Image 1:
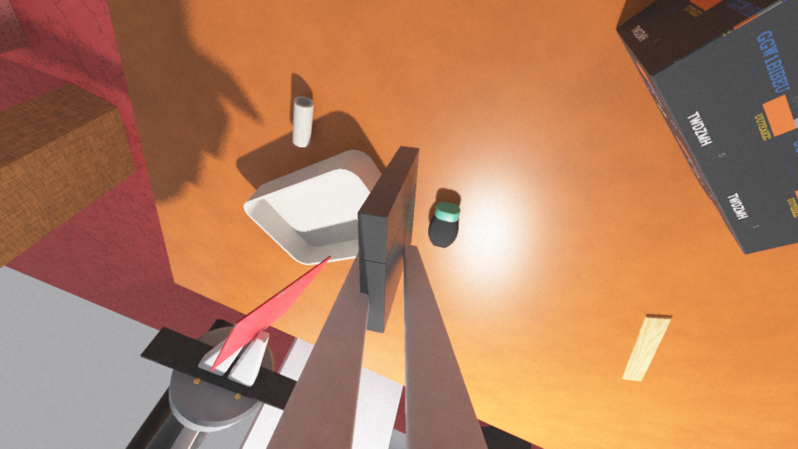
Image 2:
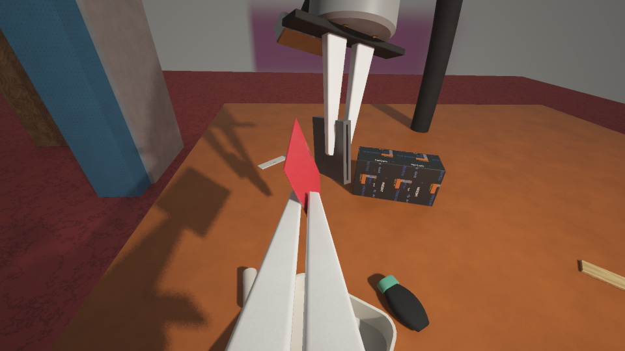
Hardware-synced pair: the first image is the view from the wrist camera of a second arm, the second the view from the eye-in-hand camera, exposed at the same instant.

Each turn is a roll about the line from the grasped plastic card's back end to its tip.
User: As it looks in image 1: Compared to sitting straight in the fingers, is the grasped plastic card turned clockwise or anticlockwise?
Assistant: clockwise

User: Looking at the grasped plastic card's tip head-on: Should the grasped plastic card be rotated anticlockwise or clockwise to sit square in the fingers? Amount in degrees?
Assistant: 25° anticlockwise

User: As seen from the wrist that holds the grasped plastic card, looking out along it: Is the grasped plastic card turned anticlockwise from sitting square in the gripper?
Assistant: yes

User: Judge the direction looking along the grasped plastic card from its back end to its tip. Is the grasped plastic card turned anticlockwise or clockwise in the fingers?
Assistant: anticlockwise
